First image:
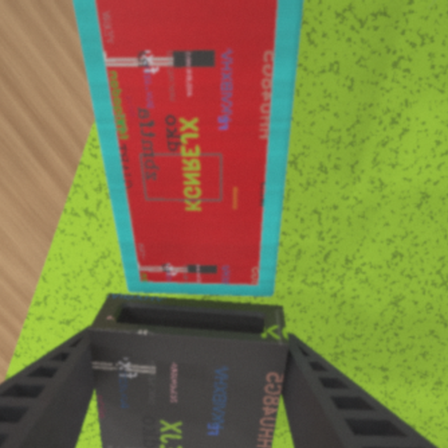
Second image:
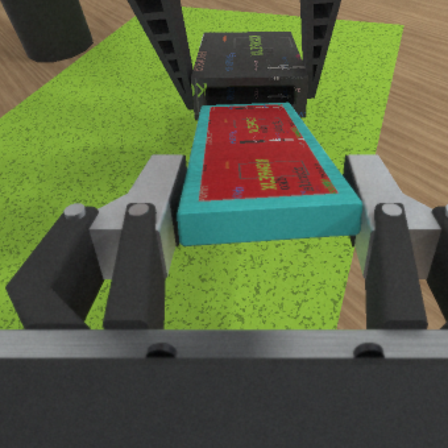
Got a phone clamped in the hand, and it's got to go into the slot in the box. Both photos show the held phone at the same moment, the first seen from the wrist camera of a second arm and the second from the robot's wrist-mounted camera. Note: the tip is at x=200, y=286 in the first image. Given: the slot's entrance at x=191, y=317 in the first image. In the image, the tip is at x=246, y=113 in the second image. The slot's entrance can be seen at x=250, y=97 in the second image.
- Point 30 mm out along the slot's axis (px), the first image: x=193, y=226
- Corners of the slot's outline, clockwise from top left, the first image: x=123, y=303, x=264, y=313, x=265, y=332, x=114, y=320
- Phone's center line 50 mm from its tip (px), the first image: x=193, y=122
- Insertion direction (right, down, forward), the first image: [-0.03, 0.85, 0.52]
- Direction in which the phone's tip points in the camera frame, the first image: [0.04, 0.73, 0.69]
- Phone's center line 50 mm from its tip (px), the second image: x=253, y=142
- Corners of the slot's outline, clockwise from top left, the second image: x=204, y=88, x=295, y=86, x=294, y=106, x=206, y=108
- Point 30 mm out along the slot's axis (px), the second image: x=251, y=123
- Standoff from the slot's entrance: 9.0 mm
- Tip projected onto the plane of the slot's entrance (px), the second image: x=245, y=105
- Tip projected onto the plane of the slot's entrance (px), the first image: x=199, y=310

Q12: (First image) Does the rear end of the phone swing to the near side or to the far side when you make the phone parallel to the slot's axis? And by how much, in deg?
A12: Far side, 12°

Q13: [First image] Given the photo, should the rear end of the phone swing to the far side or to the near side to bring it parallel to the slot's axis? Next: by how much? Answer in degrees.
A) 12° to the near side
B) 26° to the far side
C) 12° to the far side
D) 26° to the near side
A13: C

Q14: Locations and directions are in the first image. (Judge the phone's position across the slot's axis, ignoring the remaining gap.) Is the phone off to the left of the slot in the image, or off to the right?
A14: It's off to the right.

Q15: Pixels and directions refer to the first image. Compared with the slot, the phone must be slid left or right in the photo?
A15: Left

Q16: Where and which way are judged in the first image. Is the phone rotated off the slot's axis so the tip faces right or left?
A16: Right

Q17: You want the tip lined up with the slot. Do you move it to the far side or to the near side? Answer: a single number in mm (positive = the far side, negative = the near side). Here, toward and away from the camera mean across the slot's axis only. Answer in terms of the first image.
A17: -4.4

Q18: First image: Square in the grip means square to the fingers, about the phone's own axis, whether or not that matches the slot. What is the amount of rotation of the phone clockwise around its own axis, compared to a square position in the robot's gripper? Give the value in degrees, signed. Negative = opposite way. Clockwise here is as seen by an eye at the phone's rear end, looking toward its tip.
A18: -1

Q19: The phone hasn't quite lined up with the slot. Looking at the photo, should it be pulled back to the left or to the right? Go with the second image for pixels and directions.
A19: It should be pulled back to the right.

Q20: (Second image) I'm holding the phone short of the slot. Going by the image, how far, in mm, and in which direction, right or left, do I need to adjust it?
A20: 2.4 mm, right
